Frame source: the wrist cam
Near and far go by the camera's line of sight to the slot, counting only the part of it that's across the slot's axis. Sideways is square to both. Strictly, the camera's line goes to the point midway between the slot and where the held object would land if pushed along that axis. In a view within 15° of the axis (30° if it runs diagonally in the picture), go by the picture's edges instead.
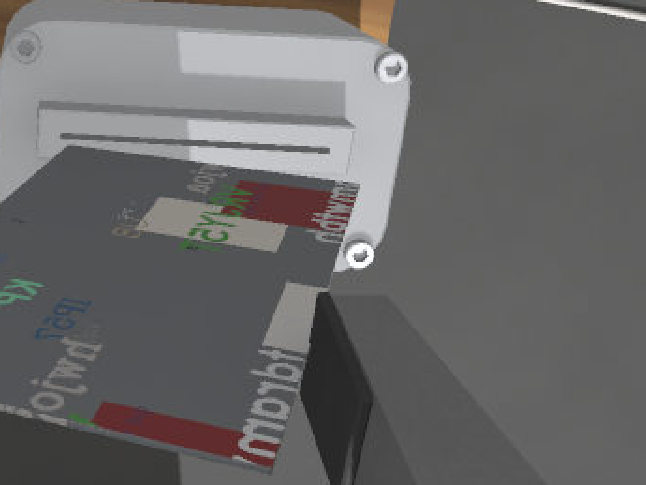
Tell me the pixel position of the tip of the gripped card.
(206, 165)
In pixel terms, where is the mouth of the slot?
(195, 143)
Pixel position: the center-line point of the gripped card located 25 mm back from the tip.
(170, 214)
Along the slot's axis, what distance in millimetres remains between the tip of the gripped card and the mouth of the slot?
19.1 mm
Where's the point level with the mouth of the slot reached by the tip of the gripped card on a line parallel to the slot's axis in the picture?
(192, 137)
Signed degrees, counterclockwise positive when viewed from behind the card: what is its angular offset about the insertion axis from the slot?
+2
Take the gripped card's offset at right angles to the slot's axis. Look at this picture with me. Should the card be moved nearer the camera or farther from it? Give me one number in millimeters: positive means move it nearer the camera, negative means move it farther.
-1.4 mm
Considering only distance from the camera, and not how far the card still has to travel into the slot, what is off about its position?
It is too close to the camera
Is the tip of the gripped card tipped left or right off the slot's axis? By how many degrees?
21° right
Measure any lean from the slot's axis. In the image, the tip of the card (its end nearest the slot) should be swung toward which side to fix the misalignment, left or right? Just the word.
left
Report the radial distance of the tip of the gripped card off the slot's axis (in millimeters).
1.4
